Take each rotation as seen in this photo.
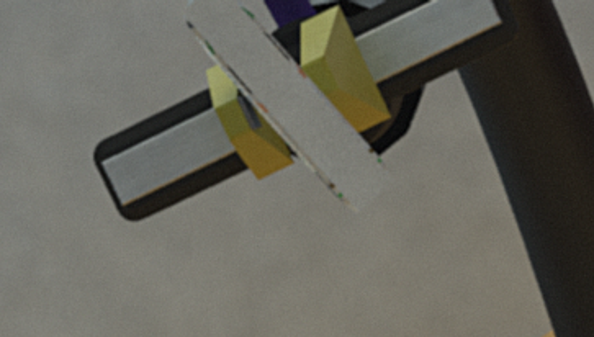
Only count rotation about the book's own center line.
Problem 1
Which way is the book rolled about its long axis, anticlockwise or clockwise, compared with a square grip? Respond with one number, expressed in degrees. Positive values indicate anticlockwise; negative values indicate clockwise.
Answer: 16
